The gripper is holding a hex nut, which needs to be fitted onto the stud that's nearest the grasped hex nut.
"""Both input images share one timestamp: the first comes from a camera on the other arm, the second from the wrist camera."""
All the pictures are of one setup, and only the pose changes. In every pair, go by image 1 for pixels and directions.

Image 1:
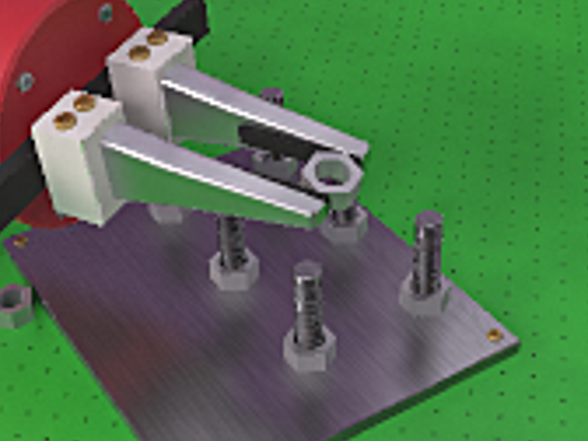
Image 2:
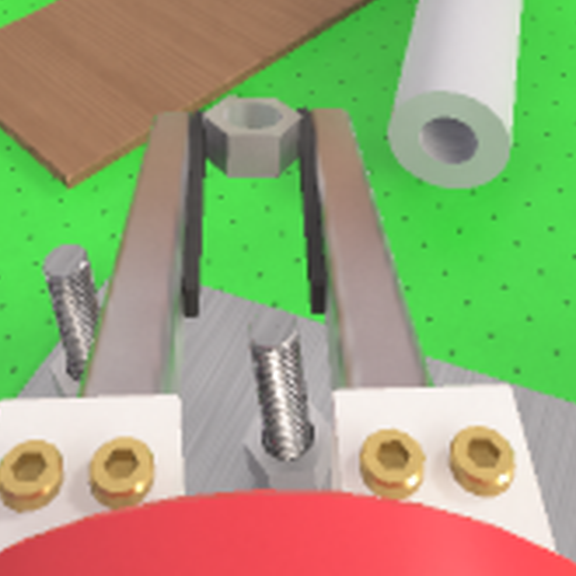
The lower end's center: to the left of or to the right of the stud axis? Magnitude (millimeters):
right, 6.1 mm

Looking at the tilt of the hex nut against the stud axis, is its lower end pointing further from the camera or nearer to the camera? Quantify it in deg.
further, 14°

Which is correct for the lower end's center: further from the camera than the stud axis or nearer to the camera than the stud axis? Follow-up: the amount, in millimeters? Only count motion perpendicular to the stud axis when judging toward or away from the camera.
nearer, 3.4 mm
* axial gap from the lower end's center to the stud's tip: 27.2 mm

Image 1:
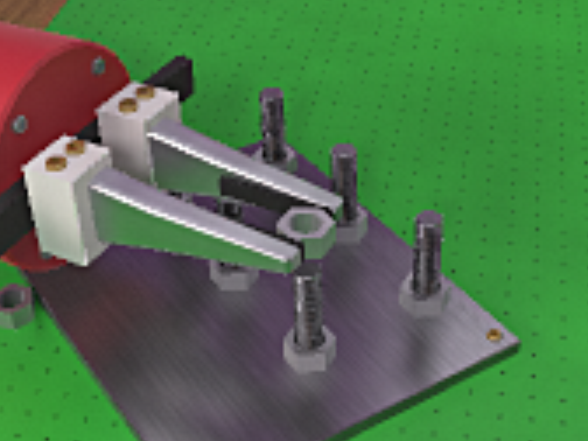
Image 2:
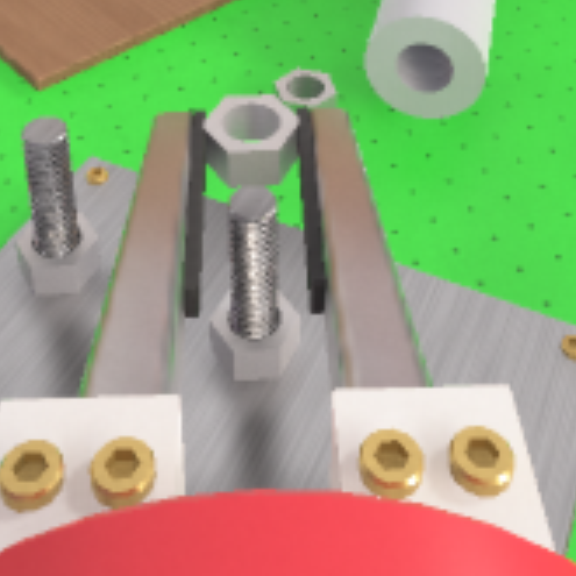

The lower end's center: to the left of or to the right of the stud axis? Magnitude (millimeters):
0.0 mm

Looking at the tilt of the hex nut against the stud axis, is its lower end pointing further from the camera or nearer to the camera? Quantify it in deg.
0°

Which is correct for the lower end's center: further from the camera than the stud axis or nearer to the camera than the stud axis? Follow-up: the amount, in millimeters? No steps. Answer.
0.0 mm
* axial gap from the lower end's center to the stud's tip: 8.3 mm

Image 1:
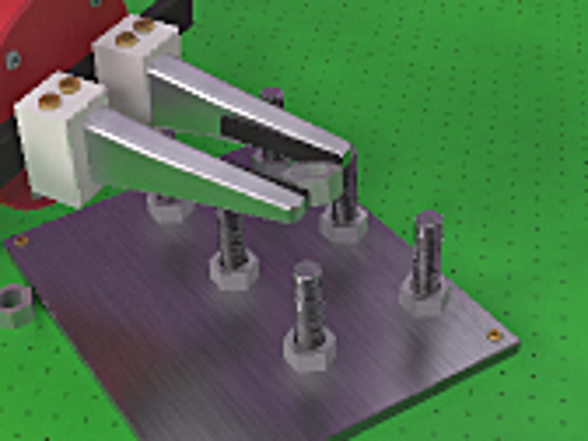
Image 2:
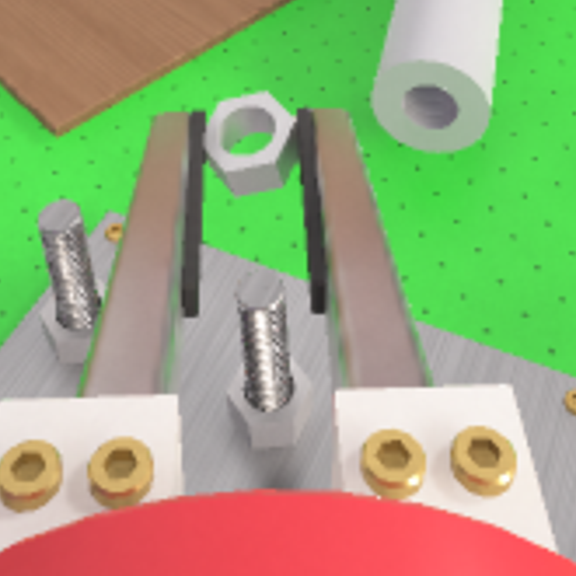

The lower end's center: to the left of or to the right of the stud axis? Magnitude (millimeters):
right, 2.3 mm

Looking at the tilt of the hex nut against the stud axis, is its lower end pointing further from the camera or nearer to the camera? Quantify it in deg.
nearer, 13°

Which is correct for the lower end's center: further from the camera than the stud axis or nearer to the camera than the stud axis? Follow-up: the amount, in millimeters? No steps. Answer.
nearer, 2.6 mm
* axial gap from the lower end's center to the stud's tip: 25.1 mm
